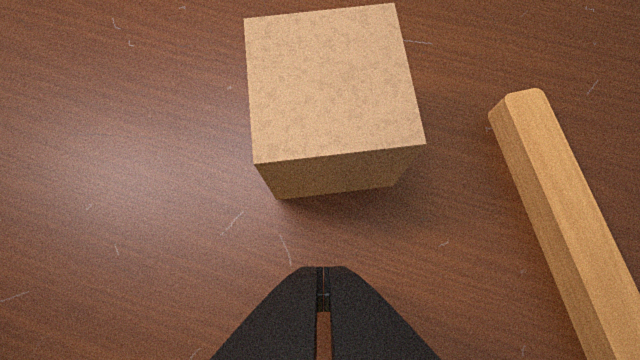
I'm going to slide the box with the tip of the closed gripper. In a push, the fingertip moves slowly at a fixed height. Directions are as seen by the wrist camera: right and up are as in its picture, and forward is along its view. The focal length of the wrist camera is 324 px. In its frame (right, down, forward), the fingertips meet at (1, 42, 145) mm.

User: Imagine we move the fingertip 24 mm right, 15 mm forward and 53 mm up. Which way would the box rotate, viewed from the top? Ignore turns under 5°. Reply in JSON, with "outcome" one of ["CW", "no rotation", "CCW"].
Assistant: {"outcome": "CCW"}

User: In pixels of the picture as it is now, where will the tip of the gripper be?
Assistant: (371, 158)

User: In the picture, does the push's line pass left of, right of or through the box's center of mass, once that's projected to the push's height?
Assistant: Right of it

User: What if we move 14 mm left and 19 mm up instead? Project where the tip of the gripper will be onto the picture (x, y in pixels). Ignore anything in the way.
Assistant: (291, 232)

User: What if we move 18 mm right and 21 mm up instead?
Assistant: (364, 226)

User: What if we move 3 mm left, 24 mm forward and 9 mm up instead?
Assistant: (317, 244)

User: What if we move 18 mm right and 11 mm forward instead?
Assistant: (361, 267)

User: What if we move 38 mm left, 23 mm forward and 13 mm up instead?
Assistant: (248, 236)

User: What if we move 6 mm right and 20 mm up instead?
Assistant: (336, 229)

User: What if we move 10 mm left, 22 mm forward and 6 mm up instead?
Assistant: (303, 250)

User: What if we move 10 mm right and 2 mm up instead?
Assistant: (345, 269)
